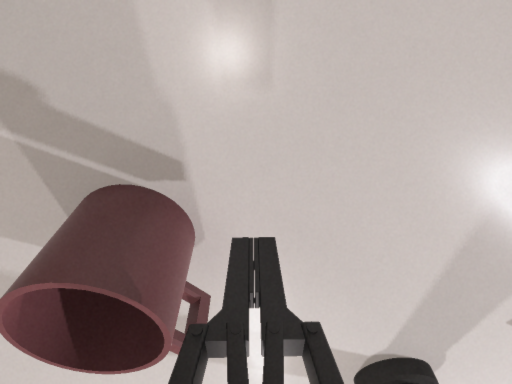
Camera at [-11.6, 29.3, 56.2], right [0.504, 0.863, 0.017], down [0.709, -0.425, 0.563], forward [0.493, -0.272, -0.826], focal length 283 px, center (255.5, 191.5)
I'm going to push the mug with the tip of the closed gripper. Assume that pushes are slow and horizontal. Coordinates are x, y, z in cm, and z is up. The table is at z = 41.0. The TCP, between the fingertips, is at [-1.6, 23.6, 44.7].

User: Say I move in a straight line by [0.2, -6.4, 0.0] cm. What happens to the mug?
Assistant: It slides, and turns clockwise by about 15° (seen from above).
